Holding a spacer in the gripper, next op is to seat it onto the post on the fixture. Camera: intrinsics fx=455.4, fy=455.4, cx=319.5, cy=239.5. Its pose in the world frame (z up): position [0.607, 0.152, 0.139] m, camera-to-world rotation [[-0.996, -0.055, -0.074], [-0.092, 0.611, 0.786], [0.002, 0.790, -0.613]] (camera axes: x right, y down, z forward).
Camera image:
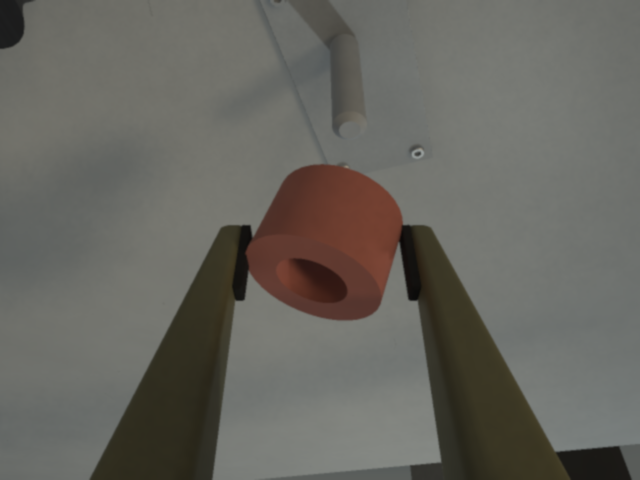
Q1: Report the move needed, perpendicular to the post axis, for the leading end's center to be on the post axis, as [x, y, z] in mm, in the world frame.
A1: [-3.7, 1.5, 0.0]
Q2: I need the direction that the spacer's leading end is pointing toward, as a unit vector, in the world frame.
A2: [-0.32, -0.05, -0.95]
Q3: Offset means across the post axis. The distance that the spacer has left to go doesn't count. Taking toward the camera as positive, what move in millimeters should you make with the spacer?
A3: -2.1 mm
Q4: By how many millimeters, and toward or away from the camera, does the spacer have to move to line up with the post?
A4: 2.1 mm away from the camera.
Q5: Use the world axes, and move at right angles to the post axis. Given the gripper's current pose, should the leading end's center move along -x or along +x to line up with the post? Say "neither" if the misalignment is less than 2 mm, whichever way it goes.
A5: -x
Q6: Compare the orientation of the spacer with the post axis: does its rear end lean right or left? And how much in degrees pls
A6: left, 19 degrees
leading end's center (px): (339, 212)
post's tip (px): (349, 130)
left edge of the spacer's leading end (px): (280, 200)
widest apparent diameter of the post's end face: 22 px
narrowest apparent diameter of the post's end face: 17 px
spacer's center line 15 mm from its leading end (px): (317, 267)
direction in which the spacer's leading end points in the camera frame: [0.32, -0.76, 0.57]
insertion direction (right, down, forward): [0.00, -0.79, 0.61]
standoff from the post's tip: 29.8 mm
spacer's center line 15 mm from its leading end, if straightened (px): (341, 270)
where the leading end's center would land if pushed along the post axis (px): (336, 124)
